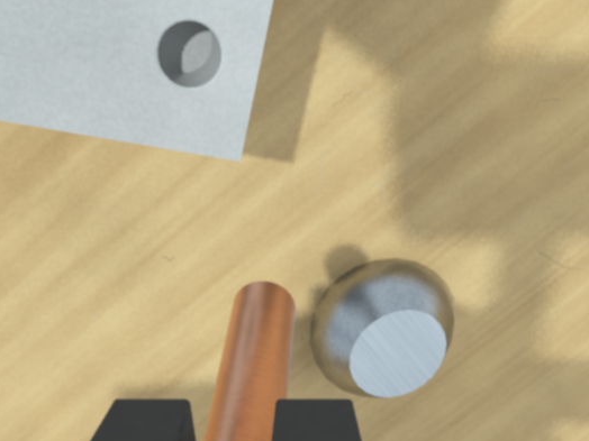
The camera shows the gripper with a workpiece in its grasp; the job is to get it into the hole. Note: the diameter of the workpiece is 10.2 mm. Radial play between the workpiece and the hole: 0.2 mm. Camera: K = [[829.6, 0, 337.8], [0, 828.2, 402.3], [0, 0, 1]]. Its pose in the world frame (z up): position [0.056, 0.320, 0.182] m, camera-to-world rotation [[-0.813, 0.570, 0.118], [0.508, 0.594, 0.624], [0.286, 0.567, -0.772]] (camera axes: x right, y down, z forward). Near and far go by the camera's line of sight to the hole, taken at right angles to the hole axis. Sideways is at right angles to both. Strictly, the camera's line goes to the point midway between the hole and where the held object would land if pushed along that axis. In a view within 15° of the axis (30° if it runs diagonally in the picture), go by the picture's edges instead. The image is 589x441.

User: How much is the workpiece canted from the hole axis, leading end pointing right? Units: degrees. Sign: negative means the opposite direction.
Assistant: 17
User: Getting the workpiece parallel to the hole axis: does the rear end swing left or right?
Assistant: Right
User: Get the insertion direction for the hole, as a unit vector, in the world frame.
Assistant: [0.00, 0.00, -1.00]
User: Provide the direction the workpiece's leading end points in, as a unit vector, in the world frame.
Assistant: [-0.27, 0.13, -0.95]
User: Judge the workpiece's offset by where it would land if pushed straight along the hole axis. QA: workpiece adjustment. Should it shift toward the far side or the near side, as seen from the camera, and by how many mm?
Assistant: Near side, 32 mm
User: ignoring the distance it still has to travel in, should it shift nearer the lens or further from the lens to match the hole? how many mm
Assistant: nearer the lens, 32 mm
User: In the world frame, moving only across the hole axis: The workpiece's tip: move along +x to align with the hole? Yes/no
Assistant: No
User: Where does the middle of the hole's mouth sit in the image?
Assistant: (190, 55)
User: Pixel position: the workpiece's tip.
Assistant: (264, 308)
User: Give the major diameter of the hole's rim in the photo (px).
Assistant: 68 px
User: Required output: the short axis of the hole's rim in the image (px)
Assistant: 63 px
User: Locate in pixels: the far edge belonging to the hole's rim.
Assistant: (204, 85)
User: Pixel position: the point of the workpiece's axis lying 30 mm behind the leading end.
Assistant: (245, 427)
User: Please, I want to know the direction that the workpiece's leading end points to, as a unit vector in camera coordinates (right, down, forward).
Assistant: [0.01, -0.62, 0.79]
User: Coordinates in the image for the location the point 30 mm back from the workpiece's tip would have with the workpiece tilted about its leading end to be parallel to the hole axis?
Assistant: (312, 415)
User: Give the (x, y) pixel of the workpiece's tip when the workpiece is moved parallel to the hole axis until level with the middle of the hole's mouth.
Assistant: (230, 232)
